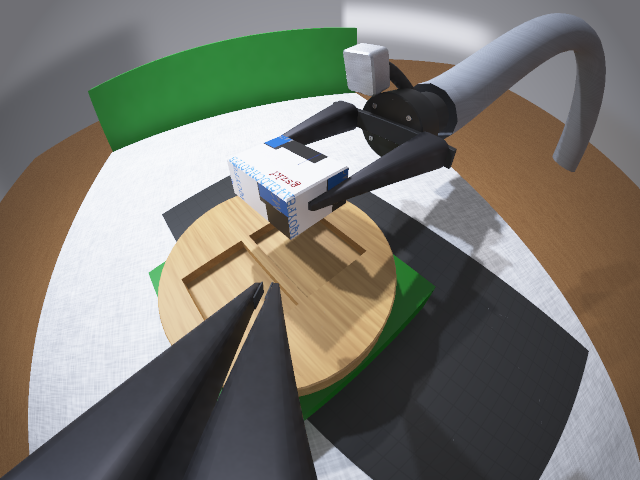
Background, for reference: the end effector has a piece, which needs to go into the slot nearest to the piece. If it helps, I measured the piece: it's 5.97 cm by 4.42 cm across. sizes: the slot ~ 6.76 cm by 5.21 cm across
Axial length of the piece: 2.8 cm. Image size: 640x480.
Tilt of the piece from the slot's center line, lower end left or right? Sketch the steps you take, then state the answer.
Lower end at (287, 198)
20 mm back along its center line: (285, 172)
If it were straight, that would be at (283, 172)
The difference has a component of 1.3 px right
At about 1.69 px/mm, that's 1.3 / 1.69 = 0.8 mm
Its tail end leans asin(0.8 / 20) = 2° that way, so its lower end points left
Answer: left
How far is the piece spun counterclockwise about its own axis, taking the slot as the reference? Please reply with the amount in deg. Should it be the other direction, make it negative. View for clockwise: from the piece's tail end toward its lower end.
+3
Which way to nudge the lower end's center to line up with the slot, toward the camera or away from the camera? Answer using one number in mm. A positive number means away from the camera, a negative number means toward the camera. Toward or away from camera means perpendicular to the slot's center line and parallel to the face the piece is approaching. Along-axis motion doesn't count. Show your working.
Lower end at (287, 198), slot at (304, 243)
Gap along the axis ≈ 31.4 mm
Pushed straight in, it lands at (292, 231)
Its miss has a component of 12.9 px away from the camera
Scale that way ≈ 1.05 px/mm
Offset = 12.9 / 1.05 = 12.3 mm
Answer: -12.3
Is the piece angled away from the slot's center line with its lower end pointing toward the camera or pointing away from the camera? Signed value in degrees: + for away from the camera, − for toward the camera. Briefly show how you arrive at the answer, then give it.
If it were straight, the piece would be seen about 51° from end-on
It's seen about 52° from end-on
Its tail end leans 52 - 51 = 1° away from the camera, so its lower end points toward the camera
Answer: -1
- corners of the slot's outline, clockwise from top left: (248, 235), (303, 202), (366, 250), (307, 297)
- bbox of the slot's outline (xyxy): [248, 202, 366, 297]
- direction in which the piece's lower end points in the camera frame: [-0.01, 0.67, 0.74]
